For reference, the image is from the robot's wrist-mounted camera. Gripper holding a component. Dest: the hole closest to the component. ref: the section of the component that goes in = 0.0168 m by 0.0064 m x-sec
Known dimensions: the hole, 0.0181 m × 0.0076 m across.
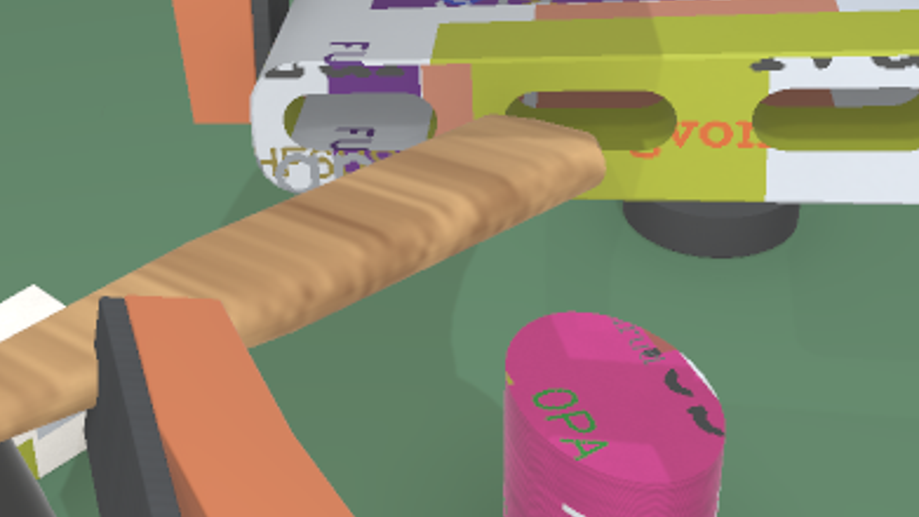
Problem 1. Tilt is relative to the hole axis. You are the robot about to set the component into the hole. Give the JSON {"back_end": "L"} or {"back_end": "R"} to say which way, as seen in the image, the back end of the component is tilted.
{"back_end": "L"}

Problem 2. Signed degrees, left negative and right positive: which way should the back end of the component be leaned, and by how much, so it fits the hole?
+34°

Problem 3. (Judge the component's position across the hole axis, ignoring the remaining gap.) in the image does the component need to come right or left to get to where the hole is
right

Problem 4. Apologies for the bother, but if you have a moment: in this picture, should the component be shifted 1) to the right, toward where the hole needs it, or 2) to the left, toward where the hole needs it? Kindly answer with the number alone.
1

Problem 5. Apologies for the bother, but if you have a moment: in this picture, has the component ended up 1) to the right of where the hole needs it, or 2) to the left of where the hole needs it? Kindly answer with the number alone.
2

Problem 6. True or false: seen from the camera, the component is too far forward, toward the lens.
False

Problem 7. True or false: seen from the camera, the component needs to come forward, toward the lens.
True
